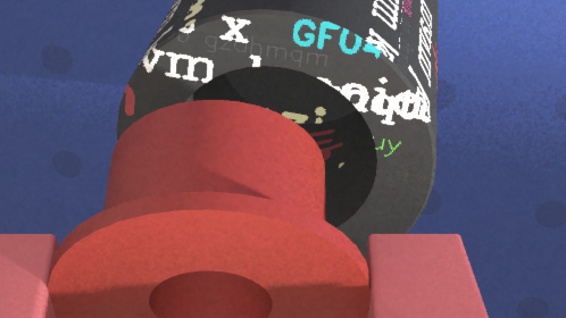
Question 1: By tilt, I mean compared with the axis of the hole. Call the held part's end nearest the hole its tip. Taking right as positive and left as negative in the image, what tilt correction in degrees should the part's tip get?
12.0°

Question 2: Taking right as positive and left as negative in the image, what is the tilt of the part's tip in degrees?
-12.0°

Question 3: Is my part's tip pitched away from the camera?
No.

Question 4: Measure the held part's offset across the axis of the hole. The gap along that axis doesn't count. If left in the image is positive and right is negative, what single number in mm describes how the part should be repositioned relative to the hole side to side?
-5.5 mm
